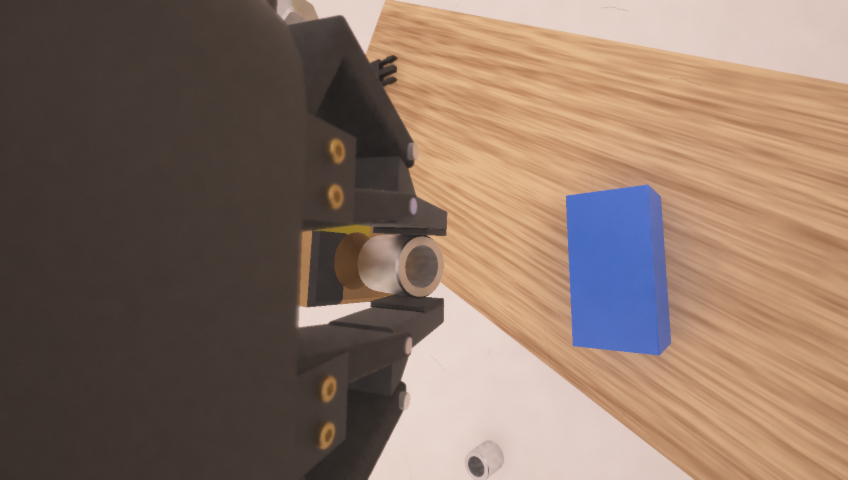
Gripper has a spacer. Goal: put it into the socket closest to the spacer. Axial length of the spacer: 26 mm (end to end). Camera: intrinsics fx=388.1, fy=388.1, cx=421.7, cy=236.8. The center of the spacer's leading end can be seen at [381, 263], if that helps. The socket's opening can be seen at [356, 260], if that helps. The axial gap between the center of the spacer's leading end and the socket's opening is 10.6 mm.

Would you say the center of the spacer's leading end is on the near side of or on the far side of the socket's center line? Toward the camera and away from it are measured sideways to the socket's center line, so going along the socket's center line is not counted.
Far side
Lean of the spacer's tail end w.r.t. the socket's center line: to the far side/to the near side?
Near side
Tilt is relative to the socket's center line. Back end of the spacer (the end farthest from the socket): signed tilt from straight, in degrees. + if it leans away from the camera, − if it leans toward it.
-13°
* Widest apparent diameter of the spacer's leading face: 56 px
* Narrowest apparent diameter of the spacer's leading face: 46 px
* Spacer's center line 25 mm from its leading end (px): [419, 266]
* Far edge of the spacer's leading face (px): [403, 264]
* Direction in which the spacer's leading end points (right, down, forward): [-0.65, 0.00, 0.76]
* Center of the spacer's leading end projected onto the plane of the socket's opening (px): [363, 261]
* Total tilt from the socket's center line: 13°
